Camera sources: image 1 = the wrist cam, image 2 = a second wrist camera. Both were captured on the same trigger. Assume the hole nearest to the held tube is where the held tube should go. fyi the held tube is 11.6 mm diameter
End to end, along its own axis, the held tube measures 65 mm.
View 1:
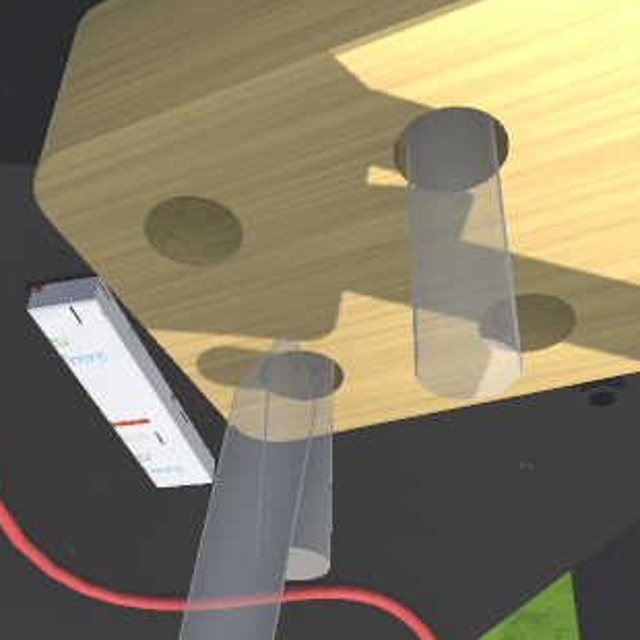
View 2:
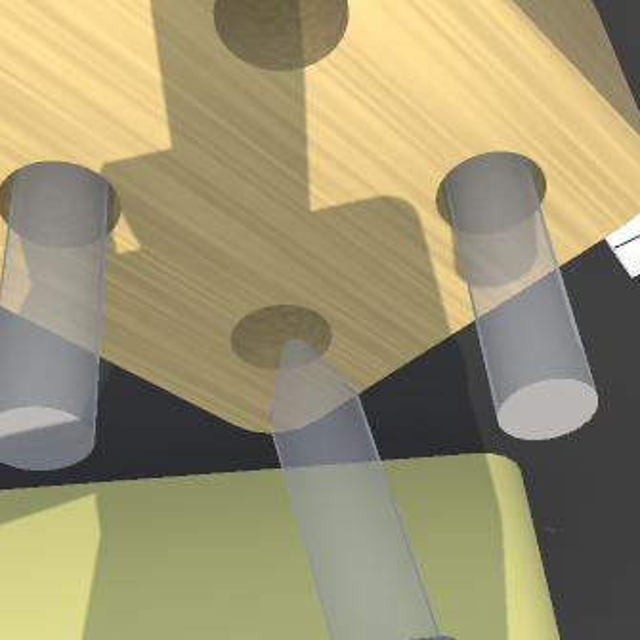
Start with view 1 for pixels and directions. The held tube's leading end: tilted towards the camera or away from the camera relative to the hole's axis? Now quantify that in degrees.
9.1 degrees towards
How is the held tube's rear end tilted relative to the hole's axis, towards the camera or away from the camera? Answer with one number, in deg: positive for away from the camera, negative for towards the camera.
9.1
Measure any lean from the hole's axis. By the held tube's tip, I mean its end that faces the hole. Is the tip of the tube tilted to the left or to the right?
The tip is tilted to the right.
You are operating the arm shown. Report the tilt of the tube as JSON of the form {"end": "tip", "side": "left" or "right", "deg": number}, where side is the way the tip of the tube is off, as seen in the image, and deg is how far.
{"end": "tip", "side": "right", "deg": 6.6}
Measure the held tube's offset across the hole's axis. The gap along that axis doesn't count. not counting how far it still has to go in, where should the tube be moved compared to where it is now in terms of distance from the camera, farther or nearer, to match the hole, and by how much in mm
nearer, 4.6 mm
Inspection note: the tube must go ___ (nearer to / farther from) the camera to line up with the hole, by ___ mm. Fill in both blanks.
Nearer to, 4.6 mm
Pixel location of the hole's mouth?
(193, 232)
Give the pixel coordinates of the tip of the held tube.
(287, 338)
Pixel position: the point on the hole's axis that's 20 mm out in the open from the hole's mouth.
(178, 336)
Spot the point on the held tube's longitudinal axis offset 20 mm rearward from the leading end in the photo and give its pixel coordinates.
(262, 465)
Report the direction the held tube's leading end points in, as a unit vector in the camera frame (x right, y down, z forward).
[0.21, -0.86, 0.46]
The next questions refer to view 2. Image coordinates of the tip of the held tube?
(293, 345)
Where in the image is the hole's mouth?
(281, 338)
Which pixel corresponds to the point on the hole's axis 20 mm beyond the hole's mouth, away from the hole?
(290, 449)
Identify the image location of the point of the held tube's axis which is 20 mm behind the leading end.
(334, 476)
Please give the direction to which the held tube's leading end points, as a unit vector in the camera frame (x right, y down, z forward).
[-0.30, -0.78, 0.54]
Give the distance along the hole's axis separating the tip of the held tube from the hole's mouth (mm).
14.8
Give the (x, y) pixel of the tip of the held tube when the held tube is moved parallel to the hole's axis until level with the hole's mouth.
(286, 263)
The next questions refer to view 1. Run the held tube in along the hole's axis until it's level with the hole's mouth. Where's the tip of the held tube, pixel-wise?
(292, 262)
